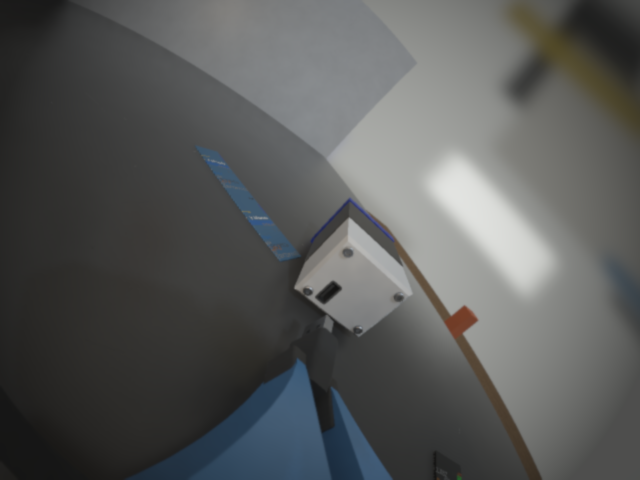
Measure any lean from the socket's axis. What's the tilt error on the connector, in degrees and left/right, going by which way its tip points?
3° right
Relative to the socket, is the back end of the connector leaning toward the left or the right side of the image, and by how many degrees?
Toward the left side, 3 degrees
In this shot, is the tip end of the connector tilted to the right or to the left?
It's tilted to the right.
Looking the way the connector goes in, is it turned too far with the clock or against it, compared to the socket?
With it
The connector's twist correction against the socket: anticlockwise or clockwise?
The twist correction is anticlockwise.
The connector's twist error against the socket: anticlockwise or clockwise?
The twist error is clockwise.
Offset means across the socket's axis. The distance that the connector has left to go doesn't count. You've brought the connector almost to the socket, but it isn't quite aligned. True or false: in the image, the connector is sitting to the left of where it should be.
True
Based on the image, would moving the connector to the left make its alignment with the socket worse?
Yes
